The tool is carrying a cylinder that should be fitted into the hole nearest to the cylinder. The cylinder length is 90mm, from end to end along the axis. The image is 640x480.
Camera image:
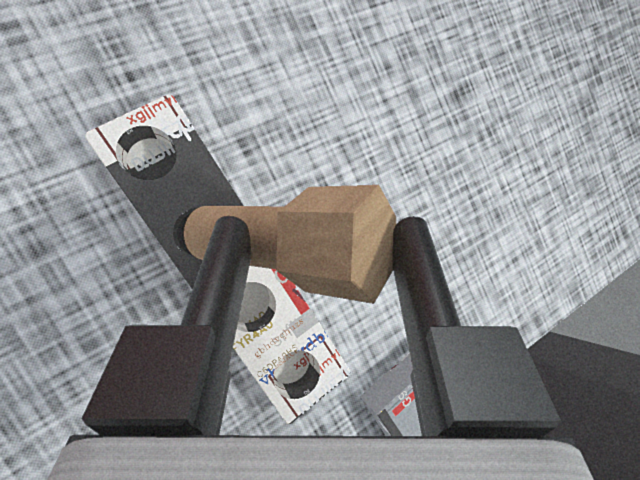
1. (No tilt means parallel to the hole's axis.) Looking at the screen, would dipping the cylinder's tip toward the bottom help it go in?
Yes
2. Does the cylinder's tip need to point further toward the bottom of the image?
Yes
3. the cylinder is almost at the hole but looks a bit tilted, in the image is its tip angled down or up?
its tip is angled up.
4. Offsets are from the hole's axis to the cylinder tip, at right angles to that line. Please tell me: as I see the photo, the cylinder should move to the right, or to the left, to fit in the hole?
To the left
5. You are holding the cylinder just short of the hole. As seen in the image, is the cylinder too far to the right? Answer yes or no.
Yes
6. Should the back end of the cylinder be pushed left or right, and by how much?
Left, 39°
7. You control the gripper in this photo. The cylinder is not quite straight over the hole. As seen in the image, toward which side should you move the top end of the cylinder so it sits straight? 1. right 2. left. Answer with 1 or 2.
2
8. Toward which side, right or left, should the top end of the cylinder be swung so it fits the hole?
left
